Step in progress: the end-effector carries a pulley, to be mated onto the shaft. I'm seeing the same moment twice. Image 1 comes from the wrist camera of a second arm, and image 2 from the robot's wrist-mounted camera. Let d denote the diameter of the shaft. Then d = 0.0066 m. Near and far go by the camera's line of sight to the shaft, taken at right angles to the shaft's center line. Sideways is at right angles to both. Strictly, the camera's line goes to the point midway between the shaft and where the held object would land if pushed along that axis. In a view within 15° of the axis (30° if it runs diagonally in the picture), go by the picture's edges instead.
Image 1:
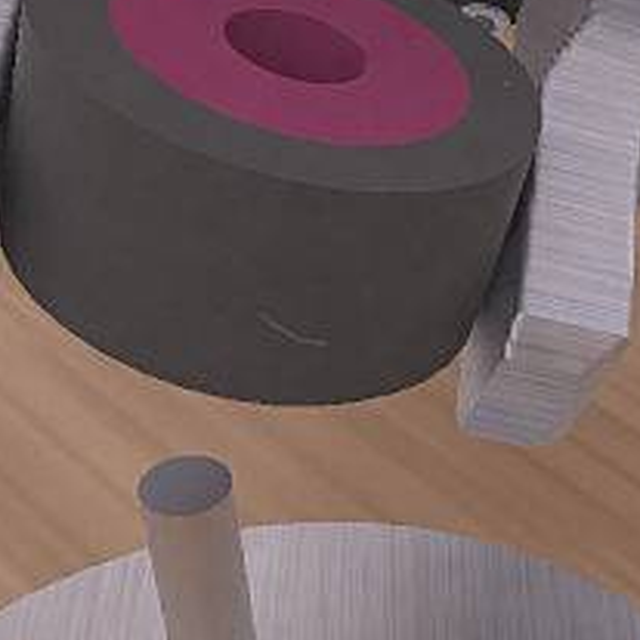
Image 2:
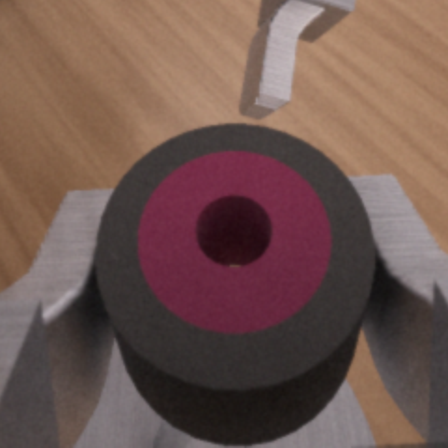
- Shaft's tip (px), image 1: [185, 485]
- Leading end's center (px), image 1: [246, 261]
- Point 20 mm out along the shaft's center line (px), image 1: [143, 246]
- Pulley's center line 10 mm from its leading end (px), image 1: [276, 133]
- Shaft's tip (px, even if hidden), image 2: [241, 318]
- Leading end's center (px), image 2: [236, 298]
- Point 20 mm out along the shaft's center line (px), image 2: [281, 250]
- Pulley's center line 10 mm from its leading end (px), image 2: [234, 258]
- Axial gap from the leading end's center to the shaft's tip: 15.6 mm
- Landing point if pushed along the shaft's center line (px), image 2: [208, 349]
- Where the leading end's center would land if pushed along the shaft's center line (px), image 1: [269, 440]

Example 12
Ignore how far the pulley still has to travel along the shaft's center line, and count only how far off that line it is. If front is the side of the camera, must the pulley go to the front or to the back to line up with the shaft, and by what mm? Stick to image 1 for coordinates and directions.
To the front, 3.7 mm.

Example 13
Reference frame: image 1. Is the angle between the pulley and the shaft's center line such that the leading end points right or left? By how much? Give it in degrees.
16° left

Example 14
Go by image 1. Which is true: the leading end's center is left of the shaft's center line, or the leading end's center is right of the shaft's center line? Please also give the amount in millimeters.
6.3 mm right

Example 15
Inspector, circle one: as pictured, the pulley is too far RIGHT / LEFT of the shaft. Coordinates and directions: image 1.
Right

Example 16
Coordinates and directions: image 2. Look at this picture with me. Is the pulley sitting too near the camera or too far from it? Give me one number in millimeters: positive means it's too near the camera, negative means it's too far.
+7.0 mm

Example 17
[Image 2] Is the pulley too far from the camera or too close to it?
Too close to the camera, by 7.0 mm.
